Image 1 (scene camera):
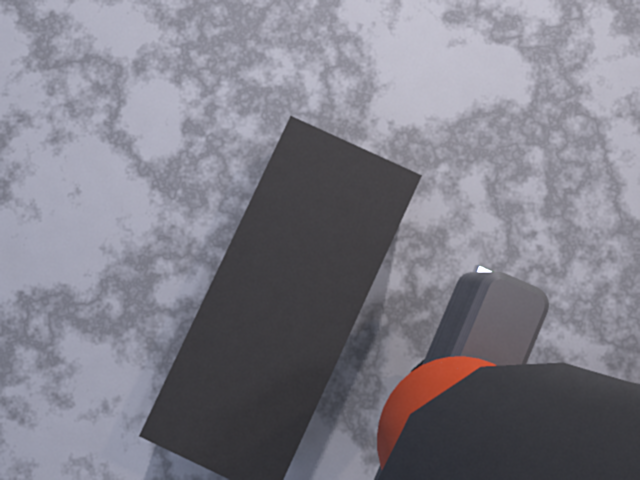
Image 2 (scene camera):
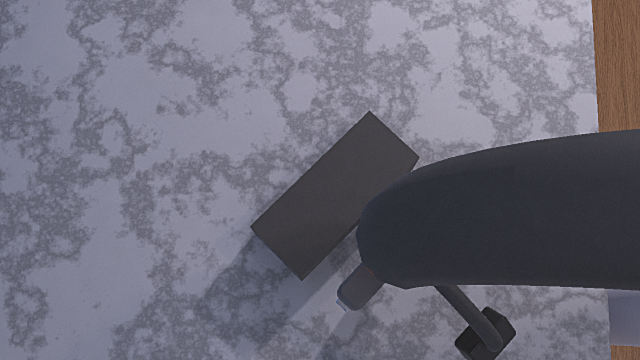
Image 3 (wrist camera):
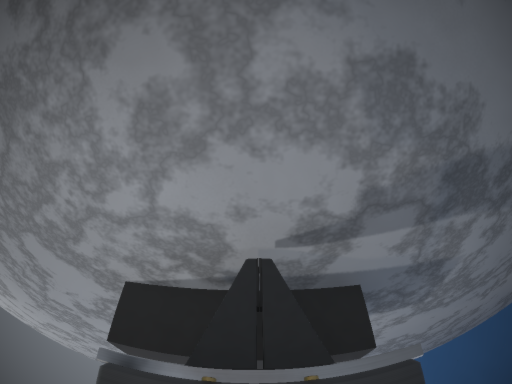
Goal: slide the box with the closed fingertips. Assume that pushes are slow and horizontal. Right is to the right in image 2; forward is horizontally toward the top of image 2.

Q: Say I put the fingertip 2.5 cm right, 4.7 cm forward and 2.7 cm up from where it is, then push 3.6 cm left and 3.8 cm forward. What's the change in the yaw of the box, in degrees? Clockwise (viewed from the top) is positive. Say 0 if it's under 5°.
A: -15
